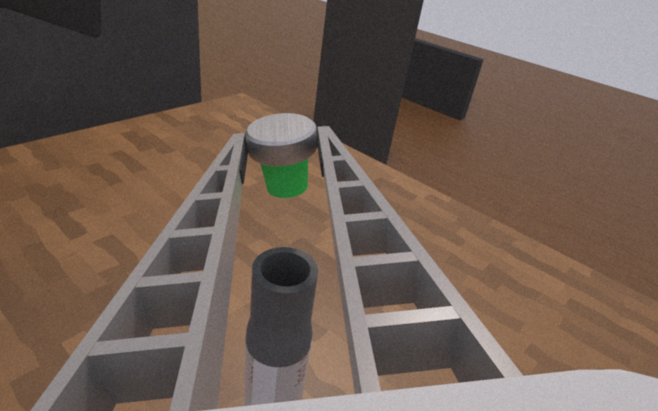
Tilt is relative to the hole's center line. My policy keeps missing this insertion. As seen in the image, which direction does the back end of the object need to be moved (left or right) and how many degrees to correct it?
Right, 9.9 degrees
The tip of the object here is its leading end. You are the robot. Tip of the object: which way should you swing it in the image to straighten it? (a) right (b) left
b
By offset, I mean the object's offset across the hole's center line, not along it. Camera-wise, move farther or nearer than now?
Nearer
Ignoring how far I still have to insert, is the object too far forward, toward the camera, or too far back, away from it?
It's too far back.
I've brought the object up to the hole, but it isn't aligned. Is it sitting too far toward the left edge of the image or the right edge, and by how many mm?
The left edge, 2.1 mm
